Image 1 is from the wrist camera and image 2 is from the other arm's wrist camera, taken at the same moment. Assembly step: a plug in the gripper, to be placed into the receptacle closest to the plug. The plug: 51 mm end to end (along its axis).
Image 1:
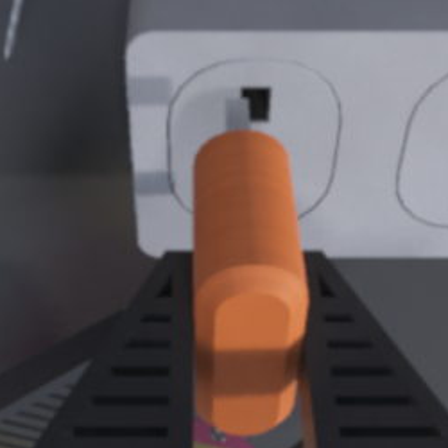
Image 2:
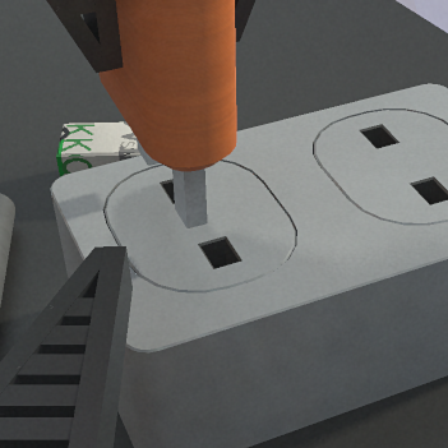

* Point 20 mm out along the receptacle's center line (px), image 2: (192, 133)
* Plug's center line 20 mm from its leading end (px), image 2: (164, 95)
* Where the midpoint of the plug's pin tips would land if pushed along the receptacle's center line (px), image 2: (173, 215)
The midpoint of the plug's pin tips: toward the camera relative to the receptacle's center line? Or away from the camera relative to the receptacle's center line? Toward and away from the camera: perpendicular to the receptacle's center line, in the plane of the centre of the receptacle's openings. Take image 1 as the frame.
Toward
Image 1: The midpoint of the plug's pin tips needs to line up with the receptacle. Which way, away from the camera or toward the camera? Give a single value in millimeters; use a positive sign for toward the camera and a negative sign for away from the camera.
-4
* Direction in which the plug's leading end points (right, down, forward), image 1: [-0.02, -0.75, 0.67]
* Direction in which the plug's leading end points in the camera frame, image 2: [-0.01, 0.73, 0.68]
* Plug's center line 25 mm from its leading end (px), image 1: (240, 251)
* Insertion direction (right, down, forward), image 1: [0.00, -0.75, 0.67]
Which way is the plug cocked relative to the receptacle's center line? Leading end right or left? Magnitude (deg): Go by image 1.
1.0 deg left
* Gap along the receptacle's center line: 7 mm
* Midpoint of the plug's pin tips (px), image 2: (171, 186)
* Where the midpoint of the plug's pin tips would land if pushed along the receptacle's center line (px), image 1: (232, 137)
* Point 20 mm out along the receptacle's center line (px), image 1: (256, 218)
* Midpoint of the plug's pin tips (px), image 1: (233, 159)
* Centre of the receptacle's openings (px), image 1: (252, 150)
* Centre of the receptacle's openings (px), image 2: (198, 219)
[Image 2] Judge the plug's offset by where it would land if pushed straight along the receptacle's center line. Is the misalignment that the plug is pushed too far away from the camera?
Yes
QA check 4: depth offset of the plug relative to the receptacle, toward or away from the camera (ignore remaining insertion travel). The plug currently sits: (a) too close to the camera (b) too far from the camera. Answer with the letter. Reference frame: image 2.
b
